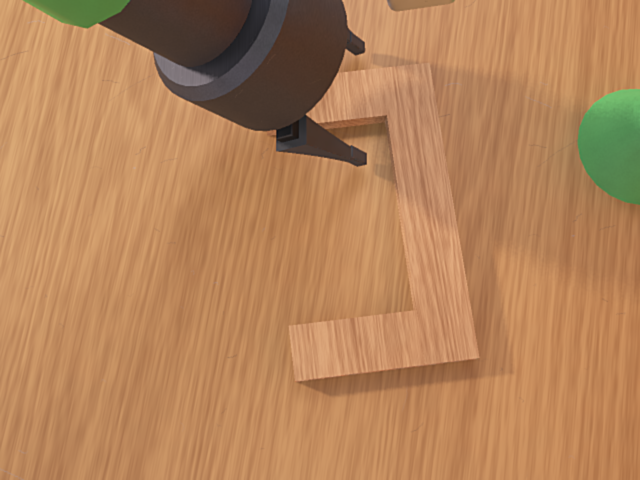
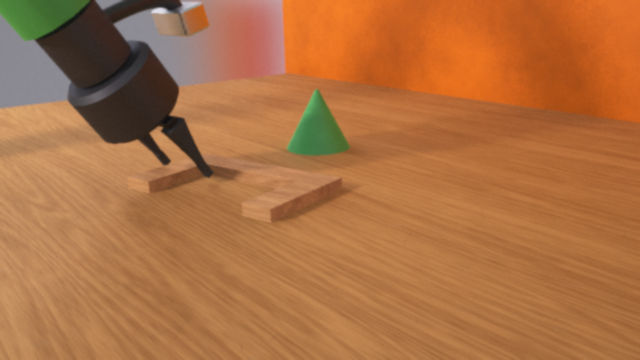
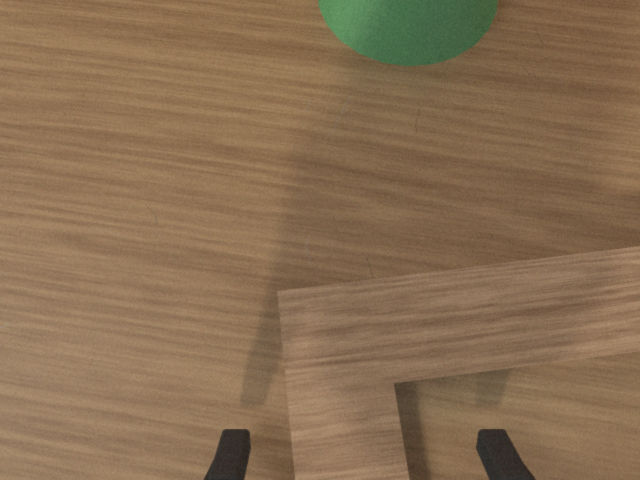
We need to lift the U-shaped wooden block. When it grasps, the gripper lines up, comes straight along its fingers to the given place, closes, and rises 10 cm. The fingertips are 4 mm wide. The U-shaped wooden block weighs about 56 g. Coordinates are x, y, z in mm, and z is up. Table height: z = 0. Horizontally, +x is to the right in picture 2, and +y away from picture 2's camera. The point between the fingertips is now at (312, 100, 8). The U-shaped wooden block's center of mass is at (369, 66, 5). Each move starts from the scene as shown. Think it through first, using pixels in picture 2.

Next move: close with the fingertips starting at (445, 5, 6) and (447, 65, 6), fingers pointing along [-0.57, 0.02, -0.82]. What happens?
Open fingertips: (328, 197) and (329, 176)
Their height above the table: 6 mm
Way in: clear.
The fingers overlap it by 7 mm from their tips.
They meet a corner or a slope.
That's too steep for friction to hold.
Answer: It slips out as the fingers close.

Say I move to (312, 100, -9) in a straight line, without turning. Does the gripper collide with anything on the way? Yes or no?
Path of the gripper's tip: (187, 168) to (189, 184)
Height above the table: 8 mm to -9 mm
After 6 mm, a finger hits the table at (209, 183).
Answer: Yes

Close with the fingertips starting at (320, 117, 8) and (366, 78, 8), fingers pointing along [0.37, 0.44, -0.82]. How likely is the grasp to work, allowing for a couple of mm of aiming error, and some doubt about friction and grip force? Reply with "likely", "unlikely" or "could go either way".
Open fingertips: (198, 163) and (241, 173)
Their height above the table: 8 mm
Way in: a finger hits the U-shaped wooden block at (190, 161).
Answer: unlikely

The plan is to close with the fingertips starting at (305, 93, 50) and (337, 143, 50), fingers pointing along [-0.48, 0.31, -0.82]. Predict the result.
Open fingertips: (173, 126) and (217, 115)
Their height above the table: 50 mm
Way in: clear.
Between the pads: nothing. They close 67 mm to the side of it.
Answer: The fingers miss it, and close on air.

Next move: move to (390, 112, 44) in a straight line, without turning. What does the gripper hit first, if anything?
Path of the gripper's tip: (187, 168) to (268, 125)
Height above the table: 8 mm to 44 mm
Nothing is in the way.
Answer: Nothing

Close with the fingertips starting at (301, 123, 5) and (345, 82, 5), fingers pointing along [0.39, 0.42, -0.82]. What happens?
Open fingertips: (180, 164) and (218, 175)
Their height above the table: 5 mm
Way in: clear.
The fingers overlap it by 8 mm from their tips.
Width at the pads: 29 mm
Once gripped, the pads press on it about 5° from head-on.
Weight: about 56 g
Center of mass: (242, 179)
The pads can hold that.
Answer: It's held firmly, and lifts cleanly.

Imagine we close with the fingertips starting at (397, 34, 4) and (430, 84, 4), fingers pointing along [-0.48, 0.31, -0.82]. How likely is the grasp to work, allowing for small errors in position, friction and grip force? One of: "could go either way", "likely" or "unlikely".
Open fingertips: (271, 191) and (311, 173)
Their height above the table: 4 mm
Way in: clear.
The fingers overlap it by 10 mm from their tips.
Width at the pads: 28 mm
Once gripped, the pads press on it head-on.
Weight: about 56 g
Center of mass: (242, 179)
The pads can hold that.
Answer: likely

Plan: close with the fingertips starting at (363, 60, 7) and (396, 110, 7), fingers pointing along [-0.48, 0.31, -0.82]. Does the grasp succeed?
Open fingertips: (235, 179) and (275, 163)
Their height above the table: 7 mm
Way in: clear.
The fingers overlap it by 6 mm from their tips.
Width at the pads: 28 mm
Once gripped, the pads press on it head-on.
Weight: about 56 g
Center of mass: (242, 179)
The pads can hold that.
Answer: Yes
